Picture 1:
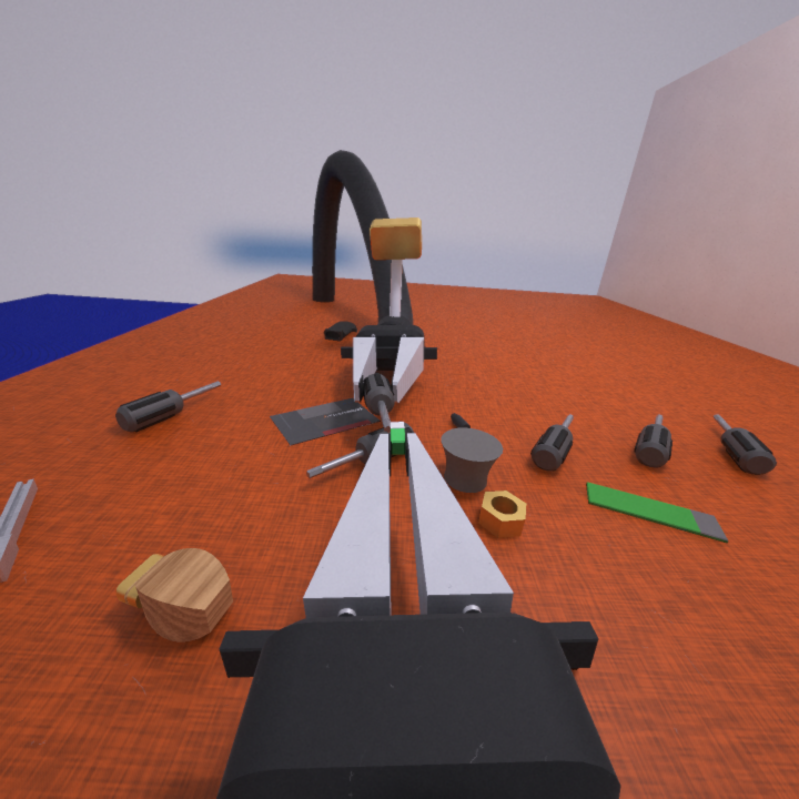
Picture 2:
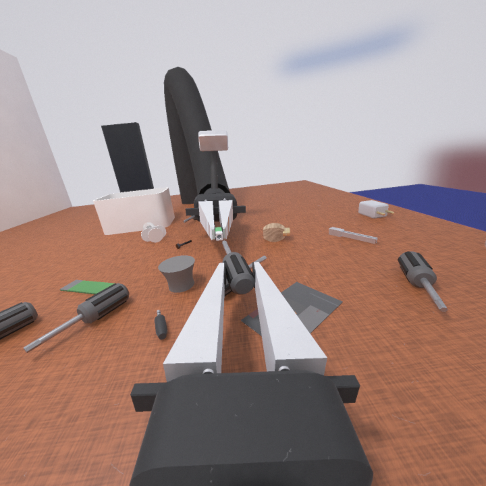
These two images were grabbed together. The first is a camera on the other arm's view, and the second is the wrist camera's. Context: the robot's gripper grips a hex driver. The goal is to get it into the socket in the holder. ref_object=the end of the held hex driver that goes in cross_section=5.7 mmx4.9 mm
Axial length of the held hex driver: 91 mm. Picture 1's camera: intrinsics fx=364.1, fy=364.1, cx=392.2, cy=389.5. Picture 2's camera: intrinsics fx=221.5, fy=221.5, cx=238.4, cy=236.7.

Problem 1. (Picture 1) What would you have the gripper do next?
Swing the hex driver's tail end 7 degrees right and 2 degrees toward the camera, pivoting on its leading end. Shift the hex driver 6 mm right and 4 mm toward the camera. Then guide it straight in.
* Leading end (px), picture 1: [388, 429]
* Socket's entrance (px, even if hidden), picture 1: [397, 428]
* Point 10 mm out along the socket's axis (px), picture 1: [396, 421]
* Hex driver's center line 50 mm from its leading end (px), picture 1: [380, 401]
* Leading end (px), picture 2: [224, 242]
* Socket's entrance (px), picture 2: [219, 236]
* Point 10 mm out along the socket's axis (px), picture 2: [219, 240]
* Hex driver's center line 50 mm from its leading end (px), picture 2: [233, 262]
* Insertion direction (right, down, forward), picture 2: [-0.13, -0.38, 0.92]
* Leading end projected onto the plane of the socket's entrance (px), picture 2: [223, 239]
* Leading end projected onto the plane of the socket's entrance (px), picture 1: [388, 434]
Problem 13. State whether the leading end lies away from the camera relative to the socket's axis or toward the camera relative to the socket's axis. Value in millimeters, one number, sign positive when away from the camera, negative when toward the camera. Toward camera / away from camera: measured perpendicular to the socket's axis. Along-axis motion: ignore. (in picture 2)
5
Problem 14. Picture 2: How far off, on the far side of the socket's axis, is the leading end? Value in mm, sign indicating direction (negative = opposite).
5
